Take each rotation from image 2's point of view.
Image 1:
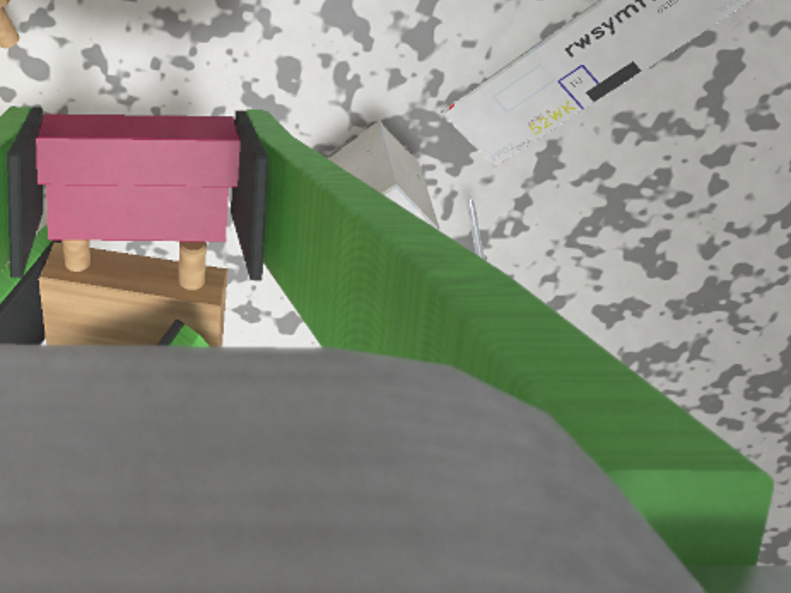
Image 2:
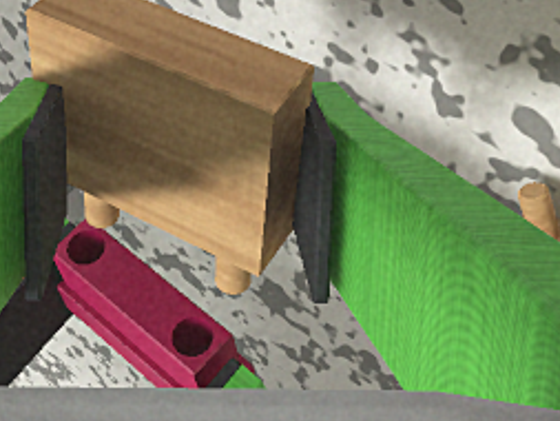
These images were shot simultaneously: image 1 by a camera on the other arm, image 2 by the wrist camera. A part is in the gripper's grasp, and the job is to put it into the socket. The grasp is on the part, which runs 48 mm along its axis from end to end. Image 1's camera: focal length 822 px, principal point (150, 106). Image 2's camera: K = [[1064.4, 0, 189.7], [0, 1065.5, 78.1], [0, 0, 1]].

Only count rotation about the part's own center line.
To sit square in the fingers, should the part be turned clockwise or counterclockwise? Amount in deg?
Counterclockwise, 32°

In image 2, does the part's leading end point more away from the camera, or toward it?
Away

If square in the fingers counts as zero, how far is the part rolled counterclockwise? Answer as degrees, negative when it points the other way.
-32
